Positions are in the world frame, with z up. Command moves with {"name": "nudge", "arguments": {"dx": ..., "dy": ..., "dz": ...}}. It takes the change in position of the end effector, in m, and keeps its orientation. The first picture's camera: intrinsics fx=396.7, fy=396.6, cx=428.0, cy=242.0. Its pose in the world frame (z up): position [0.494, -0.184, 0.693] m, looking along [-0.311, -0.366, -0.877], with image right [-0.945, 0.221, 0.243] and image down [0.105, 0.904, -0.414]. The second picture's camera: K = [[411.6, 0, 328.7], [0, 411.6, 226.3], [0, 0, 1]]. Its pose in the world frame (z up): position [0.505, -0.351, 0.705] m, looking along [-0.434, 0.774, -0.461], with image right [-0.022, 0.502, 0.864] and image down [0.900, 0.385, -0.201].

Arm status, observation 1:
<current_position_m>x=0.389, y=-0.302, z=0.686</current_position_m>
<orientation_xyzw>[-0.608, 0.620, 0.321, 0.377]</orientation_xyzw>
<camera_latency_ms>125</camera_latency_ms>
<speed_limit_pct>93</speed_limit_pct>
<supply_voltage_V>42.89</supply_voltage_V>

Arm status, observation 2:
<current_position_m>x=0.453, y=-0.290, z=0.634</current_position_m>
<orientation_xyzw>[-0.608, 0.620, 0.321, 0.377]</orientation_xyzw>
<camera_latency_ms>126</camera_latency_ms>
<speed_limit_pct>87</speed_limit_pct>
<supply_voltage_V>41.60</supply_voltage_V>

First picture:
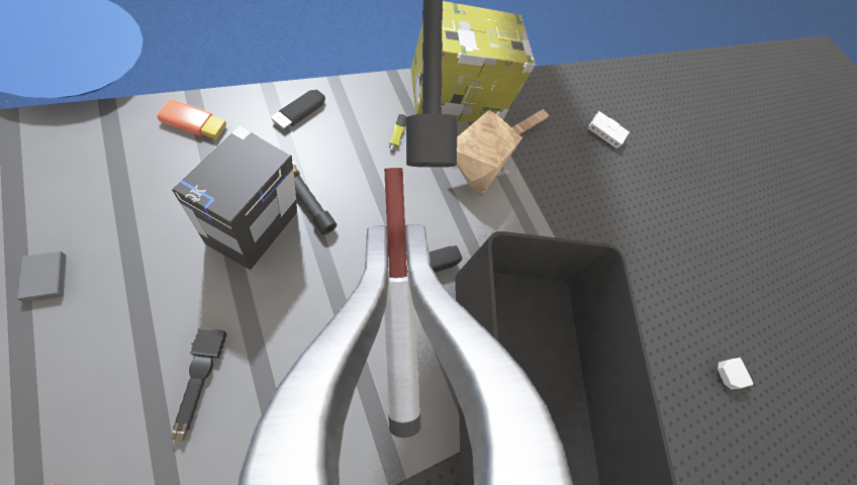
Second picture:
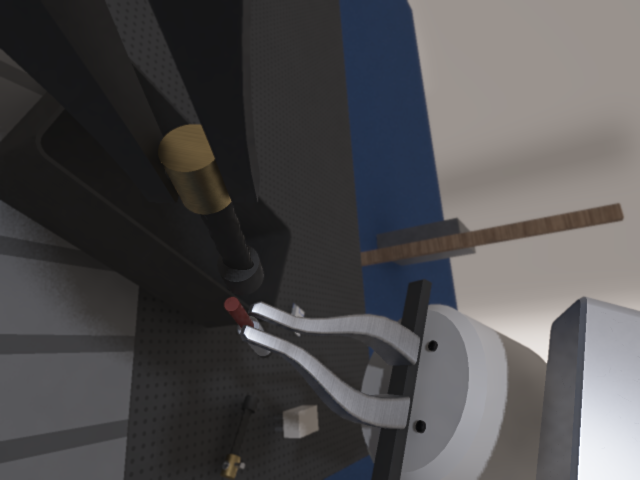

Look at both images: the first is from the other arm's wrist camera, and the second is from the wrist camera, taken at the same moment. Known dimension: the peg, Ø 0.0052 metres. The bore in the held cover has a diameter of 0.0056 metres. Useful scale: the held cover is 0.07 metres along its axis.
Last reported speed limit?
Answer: 87%
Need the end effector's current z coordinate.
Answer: 0.634 m
